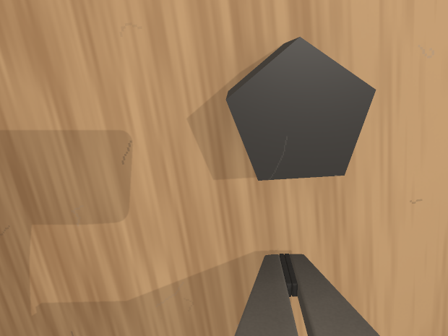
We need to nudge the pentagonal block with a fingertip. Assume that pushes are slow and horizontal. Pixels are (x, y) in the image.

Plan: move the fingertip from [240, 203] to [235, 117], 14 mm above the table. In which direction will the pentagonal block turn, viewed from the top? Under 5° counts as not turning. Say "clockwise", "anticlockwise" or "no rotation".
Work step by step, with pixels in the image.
In the image, it goes mostly up.
The center of mass is at [291, 111].
The push's line passes left of the center of mass.
Pushing up, left of the center of mass, turns it clockwise.
Answer: clockwise
